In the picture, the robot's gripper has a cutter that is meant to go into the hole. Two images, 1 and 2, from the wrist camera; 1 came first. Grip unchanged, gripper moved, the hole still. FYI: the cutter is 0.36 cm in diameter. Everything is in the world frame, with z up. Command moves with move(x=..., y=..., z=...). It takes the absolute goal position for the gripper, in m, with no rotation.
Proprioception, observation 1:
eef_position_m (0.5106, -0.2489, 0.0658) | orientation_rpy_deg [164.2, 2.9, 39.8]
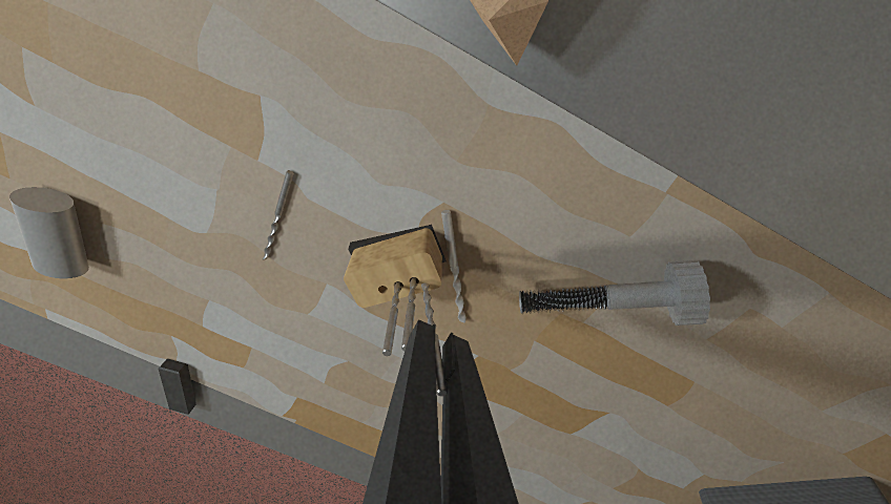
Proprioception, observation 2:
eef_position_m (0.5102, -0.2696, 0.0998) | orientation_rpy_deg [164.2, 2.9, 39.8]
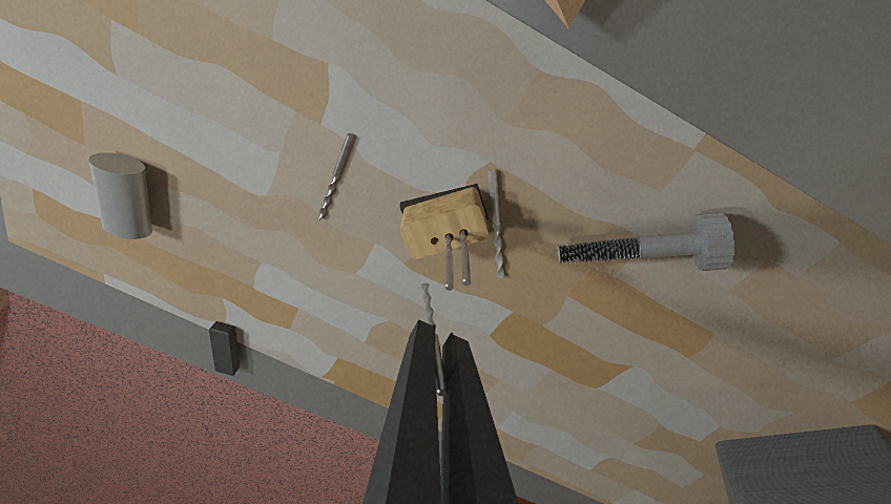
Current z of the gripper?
0.0998
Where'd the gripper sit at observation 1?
(0.5106, -0.2489, 0.0658)
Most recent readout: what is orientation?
[164.2, 2.9, 39.8]
